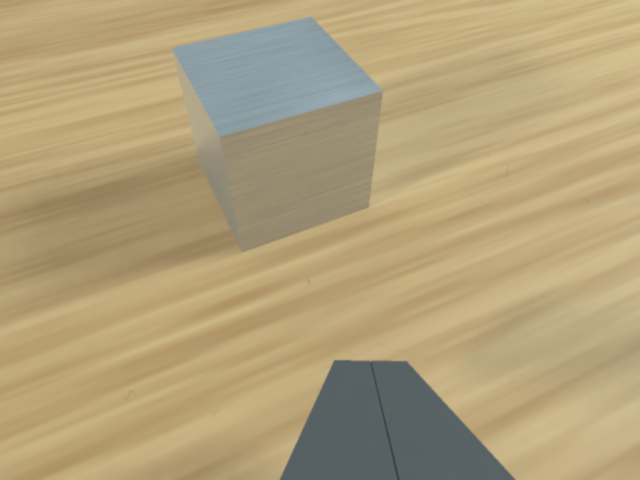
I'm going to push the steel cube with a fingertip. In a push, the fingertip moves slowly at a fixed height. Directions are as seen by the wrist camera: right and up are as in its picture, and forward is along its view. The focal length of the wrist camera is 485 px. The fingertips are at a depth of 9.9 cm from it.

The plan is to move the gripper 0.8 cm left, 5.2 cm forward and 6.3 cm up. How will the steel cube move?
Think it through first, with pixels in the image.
The push goes from [368, 385] to [327, 131].
In the image, it goes mostly up.
The center of mass is at [277, 133]. Projected to the push's height, it's at [277, 139].
The push's line passes right of the center of mass.
Pushing up, right of the center of mass, turns it counterclockwise.
Answer: It slides, and turns counterclockwise by about 30° (seen from above).

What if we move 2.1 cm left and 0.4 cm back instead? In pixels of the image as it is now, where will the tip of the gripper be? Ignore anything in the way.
[264, 391]

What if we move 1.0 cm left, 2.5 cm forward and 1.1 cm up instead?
[321, 312]

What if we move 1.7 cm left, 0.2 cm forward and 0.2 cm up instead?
[287, 374]
